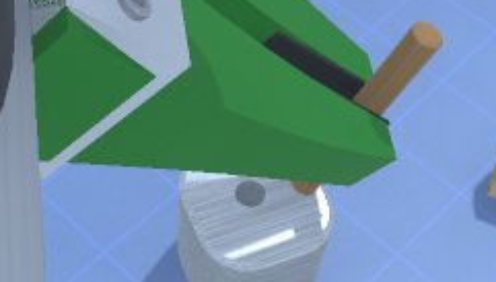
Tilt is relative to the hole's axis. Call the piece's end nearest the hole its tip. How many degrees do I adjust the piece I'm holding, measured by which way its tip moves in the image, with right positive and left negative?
19°
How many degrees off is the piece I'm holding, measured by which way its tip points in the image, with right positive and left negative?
-19°
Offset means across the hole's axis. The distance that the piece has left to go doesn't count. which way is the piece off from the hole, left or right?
right
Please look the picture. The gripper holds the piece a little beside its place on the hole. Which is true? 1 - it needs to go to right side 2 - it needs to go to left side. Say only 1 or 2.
2
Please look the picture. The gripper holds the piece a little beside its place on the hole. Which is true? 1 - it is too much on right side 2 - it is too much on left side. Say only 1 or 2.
1
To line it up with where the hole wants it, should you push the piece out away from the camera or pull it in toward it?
Pull in
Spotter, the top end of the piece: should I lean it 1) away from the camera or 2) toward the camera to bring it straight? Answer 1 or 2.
2
